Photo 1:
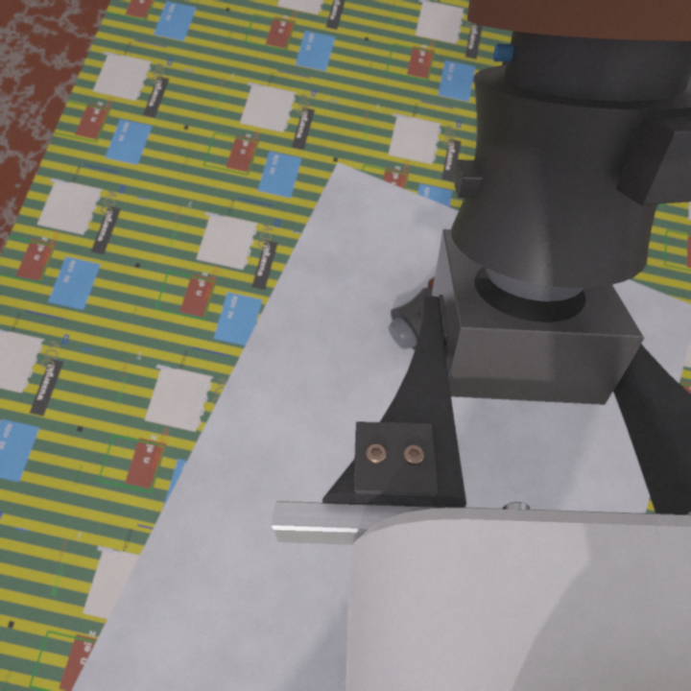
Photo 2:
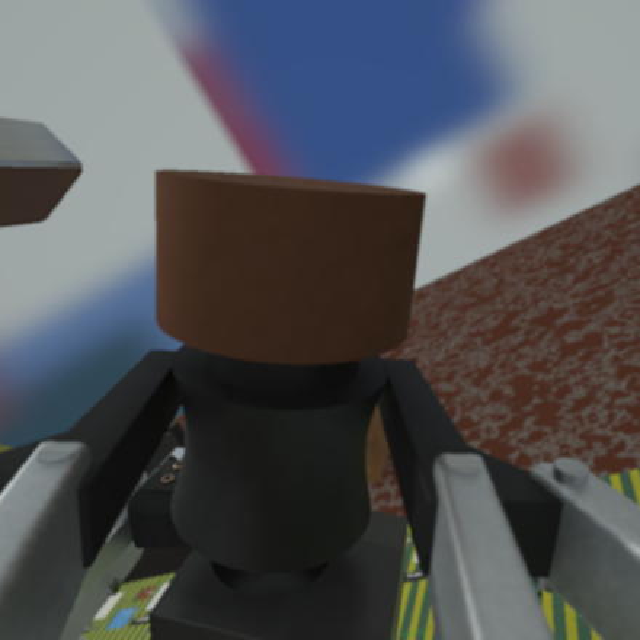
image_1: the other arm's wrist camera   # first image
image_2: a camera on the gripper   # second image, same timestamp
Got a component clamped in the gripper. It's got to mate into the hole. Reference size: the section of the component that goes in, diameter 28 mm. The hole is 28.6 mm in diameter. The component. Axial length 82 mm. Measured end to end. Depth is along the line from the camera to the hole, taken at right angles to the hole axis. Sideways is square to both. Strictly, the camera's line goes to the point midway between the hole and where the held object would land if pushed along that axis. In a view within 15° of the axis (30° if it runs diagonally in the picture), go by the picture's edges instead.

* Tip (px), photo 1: (533, 275)
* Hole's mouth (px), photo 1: (528, 288)
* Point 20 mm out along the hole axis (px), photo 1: (552, 218)
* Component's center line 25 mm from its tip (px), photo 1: (561, 178)
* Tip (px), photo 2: (271, 534)
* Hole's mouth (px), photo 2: (271, 547)
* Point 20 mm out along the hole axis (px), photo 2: (271, 474)
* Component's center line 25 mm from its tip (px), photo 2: (277, 439)
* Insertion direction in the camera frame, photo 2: [-0.02, 0.97, 0.26]
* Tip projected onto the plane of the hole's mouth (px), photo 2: (271, 548)
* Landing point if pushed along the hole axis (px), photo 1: (529, 288)
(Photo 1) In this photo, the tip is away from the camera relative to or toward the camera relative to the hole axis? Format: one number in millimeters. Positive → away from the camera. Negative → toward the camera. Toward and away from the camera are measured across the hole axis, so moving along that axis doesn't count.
0.0
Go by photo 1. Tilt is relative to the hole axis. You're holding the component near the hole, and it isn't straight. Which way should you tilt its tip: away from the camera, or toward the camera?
away
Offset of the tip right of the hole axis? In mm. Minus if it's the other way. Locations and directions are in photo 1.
0.2
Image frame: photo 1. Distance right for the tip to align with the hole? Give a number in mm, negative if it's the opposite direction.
-0.2
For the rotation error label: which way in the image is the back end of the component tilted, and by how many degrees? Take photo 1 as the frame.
Left, 2°
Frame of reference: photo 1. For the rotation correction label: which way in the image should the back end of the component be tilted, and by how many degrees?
Right, 2°
